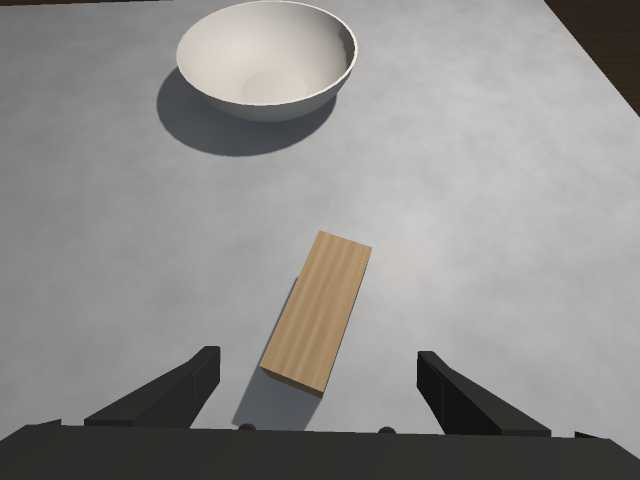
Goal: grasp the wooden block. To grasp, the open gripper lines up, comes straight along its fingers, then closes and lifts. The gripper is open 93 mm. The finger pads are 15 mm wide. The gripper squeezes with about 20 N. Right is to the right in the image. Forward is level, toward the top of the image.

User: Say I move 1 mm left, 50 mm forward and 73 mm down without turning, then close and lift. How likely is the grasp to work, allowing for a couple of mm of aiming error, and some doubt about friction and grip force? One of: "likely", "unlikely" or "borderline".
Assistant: likely

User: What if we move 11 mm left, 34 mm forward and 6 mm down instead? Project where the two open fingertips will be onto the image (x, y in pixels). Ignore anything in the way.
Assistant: (212, 300) and (385, 304)

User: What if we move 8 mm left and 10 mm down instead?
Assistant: (210, 368) and (396, 372)

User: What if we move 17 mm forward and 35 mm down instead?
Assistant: (239, 346) and (397, 349)

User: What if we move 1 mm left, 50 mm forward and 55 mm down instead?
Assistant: (249, 302) and (384, 305)
